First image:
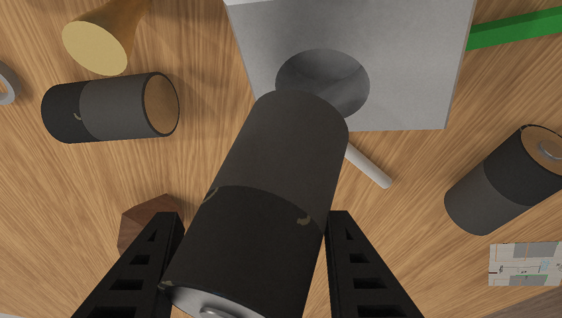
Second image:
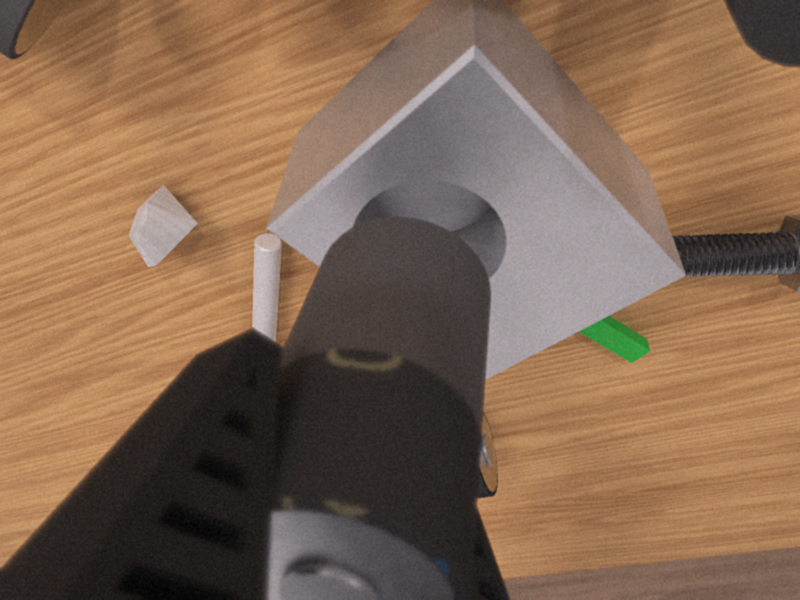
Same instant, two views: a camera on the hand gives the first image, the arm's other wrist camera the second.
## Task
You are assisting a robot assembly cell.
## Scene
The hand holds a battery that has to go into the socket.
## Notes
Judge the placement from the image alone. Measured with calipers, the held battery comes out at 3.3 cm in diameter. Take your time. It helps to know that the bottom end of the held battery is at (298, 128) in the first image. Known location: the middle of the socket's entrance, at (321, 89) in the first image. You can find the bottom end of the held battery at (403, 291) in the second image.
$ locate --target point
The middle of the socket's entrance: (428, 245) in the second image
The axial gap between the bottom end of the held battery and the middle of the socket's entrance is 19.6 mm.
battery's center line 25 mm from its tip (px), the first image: (274, 189)
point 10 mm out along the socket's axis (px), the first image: (319, 108)
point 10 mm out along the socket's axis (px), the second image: (426, 276)
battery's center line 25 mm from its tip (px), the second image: (381, 381)
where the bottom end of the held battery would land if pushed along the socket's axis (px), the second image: (409, 227)
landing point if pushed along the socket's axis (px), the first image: (304, 89)
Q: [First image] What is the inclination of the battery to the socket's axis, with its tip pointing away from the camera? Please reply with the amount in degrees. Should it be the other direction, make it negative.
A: 0
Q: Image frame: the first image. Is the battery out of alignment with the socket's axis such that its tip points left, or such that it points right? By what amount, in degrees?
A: 10° right
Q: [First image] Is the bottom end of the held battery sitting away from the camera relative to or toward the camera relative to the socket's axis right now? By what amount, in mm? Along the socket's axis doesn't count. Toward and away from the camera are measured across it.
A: 0.9 mm away
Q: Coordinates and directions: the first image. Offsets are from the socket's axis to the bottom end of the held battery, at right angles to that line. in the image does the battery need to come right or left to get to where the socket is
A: right
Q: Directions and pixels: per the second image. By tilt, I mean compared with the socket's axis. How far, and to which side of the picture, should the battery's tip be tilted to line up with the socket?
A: 5° to the left
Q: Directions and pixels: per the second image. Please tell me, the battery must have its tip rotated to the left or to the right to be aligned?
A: To the left.
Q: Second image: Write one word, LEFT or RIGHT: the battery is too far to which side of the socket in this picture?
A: LEFT
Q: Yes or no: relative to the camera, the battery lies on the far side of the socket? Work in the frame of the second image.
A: No
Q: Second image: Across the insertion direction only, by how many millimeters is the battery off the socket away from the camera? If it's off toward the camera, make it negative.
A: -4.5 mm
